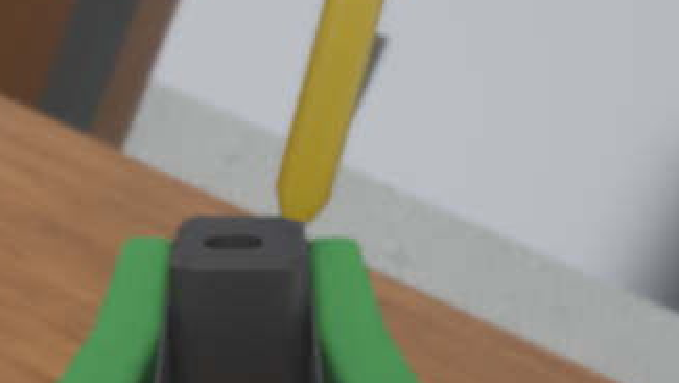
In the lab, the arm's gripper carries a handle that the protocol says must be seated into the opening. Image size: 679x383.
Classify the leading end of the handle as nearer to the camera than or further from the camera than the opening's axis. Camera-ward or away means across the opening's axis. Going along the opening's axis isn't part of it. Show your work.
Leading end at (296, 216), opening at (233, 242)
Gap along the axis ≈ 6.1 mm
Pushed straight in, it lands at (295, 256)
Its miss has a component of 13.6 px nearer to the camera
Scale that way ≈ 2.18 px/mm
Offset = 13.6 / 2.18 = 6.2 mm
Answer: nearer
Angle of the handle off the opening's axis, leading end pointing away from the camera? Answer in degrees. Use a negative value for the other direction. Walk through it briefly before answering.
If it were straight, the handle would be seen about 73° from end-on
It's seen about 73° from end-on
Its back end leans 73 - 73 = 0°
Answer: 0
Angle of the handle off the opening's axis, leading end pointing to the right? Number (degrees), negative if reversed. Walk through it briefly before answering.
Leading end at (296, 216)
20 mm back along its center line: (331, 86)
If it were straight, that would be at (297, 82)
The difference has a component of 33.6 px to the right
At about 6.95 px/mm, that's 33.6 / 6.95 = 4.8 mm
Its back end leans asin(4.8 / 20) = 14° that way, so its leading end points to the left
Answer: -14
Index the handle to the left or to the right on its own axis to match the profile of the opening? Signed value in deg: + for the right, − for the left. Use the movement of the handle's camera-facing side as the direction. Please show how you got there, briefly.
Across its leading end, its midline runs from (279, 213) to (312, 220)
Matched to the opening, that would run from (279, 212) to (312, 220)
So it's rolled about 2° to the right
Answer: -2
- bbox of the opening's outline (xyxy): [203, 235, 263, 249]
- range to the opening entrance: 12.8 cm
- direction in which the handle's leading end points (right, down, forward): [-0.24, 0.96, 0.17]
